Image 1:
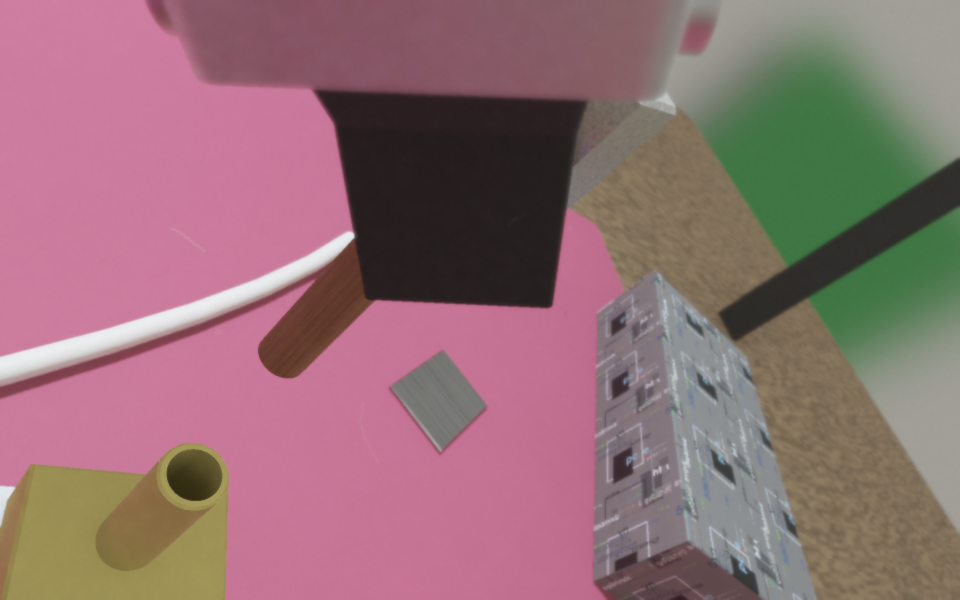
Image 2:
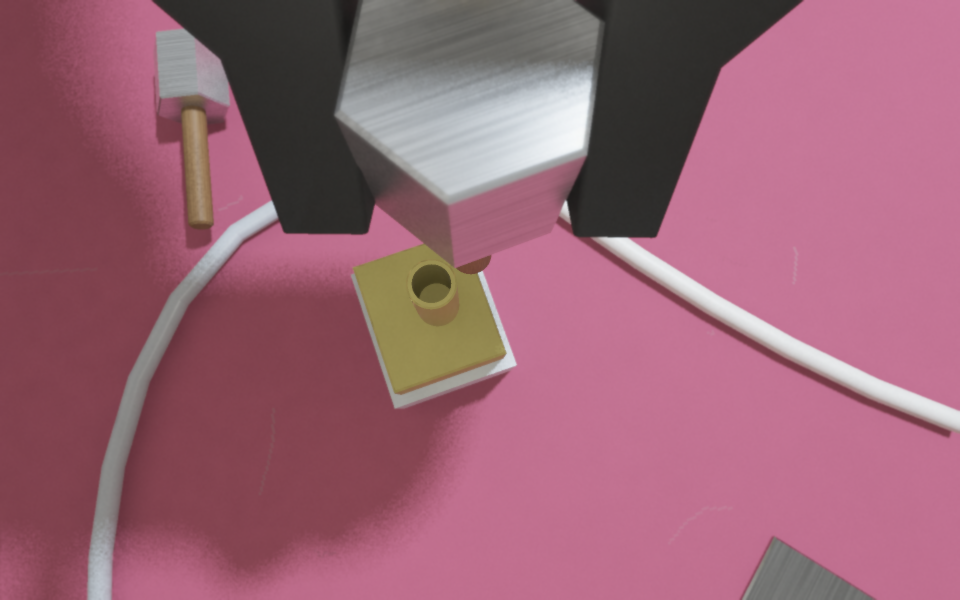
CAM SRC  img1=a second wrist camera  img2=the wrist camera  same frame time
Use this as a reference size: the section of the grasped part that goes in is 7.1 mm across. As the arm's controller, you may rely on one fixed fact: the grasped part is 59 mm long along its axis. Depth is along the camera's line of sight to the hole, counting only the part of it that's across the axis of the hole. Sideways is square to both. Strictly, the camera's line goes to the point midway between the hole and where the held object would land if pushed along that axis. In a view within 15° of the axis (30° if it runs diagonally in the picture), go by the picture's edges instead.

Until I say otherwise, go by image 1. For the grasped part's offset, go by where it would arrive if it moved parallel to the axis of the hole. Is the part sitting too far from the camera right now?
Yes
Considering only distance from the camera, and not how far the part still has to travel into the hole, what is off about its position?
It is too far from the camera
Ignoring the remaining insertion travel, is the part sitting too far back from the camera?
Yes.
